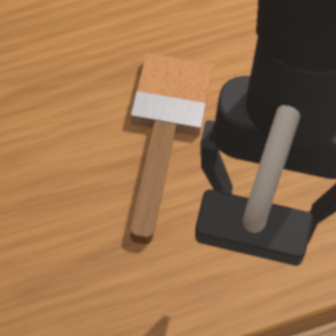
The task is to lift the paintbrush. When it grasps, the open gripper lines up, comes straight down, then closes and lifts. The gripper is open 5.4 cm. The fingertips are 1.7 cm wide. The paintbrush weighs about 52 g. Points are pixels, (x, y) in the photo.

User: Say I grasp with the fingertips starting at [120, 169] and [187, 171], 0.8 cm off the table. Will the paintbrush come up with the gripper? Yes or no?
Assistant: Yes
